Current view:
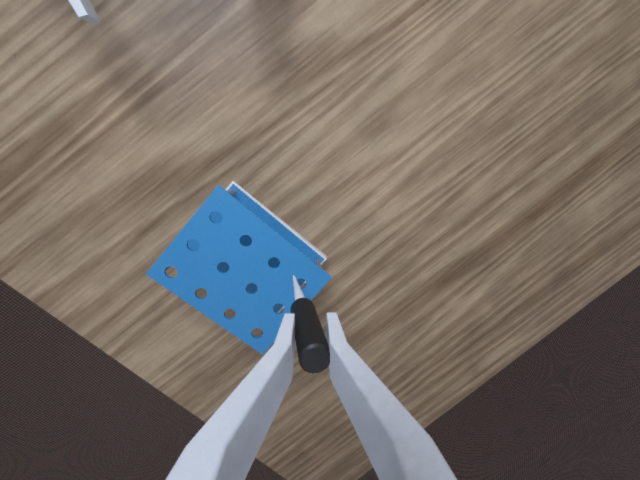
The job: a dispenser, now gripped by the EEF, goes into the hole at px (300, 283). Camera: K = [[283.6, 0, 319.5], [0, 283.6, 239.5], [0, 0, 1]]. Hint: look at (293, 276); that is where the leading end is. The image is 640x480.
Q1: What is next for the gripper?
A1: Swing the dispenser's rear end 4.2° left, pivoting on its leading end. Shift the dispenser 4.8 mm right and 11.9 mm away from the camera. Then push it straight in.
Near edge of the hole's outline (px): (300, 278)
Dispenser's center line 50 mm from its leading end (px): (301, 304)
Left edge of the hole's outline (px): (294, 284)
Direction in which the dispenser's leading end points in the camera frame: [-0.18, -0.21, 0.96]
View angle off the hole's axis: 20.6°
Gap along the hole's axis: 14.6 mm
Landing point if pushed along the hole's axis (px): (293, 270)
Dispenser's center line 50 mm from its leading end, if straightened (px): (294, 304)
